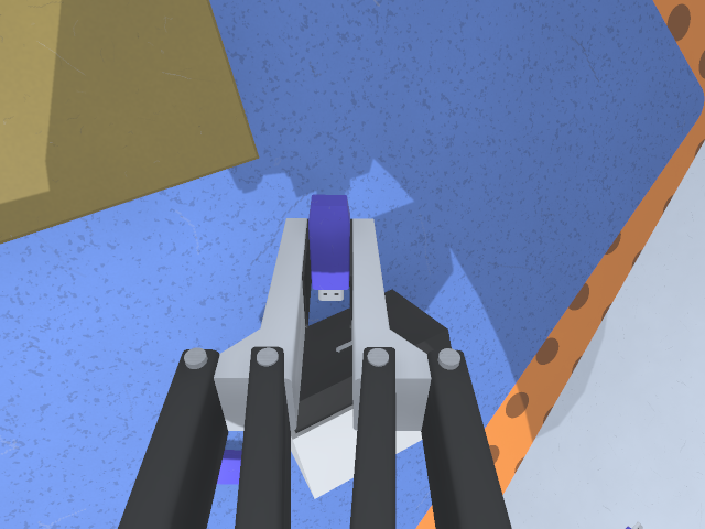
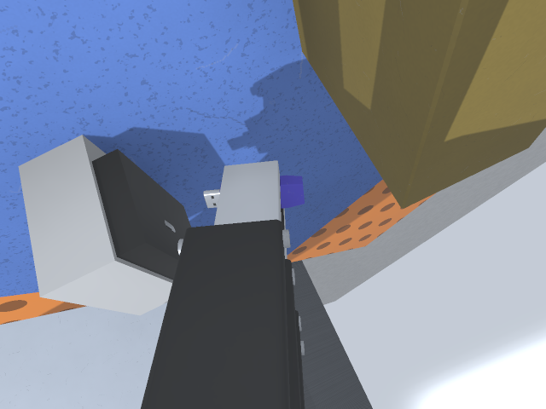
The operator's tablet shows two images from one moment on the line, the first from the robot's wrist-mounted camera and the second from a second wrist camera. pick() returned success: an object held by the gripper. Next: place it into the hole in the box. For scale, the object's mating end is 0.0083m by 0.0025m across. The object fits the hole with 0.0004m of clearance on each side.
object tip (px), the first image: (331, 298)
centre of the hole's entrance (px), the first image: (348, 345)
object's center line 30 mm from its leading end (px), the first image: (329, 225)
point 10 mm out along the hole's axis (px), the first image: (341, 320)
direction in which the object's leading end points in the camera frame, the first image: [-0.01, 0.75, 0.66]
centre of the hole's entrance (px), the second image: (170, 226)
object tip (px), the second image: (205, 199)
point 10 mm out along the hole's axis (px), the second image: (192, 215)
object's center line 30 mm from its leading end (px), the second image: (281, 192)
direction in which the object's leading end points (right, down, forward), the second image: [-0.99, 0.10, 0.07]
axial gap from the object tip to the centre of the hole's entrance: 17.1 mm
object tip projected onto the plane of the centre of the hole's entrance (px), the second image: (167, 218)
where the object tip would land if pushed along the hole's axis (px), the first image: (343, 341)
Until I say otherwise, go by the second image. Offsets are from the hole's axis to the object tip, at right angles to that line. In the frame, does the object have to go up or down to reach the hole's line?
It has to go down in the frame.
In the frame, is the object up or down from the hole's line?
It's up from the line in the frame.
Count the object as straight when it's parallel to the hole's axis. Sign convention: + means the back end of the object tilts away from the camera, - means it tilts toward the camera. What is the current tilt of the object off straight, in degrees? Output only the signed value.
-4.8
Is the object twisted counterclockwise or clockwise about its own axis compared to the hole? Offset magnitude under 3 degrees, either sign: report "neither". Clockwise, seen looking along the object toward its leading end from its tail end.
clockwise
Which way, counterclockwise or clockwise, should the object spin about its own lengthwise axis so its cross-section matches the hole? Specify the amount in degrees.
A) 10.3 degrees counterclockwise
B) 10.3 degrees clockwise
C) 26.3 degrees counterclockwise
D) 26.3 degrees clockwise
C
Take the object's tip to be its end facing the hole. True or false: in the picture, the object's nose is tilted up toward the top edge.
True
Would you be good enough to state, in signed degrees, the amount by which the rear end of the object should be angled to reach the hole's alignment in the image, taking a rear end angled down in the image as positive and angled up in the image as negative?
-20.1°
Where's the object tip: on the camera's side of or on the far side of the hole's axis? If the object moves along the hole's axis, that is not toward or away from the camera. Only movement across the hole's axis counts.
far side
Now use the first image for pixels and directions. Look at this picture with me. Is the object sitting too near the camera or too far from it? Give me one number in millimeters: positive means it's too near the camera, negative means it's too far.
-3.4 mm
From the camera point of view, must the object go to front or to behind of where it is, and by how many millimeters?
To front, 3.4 mm
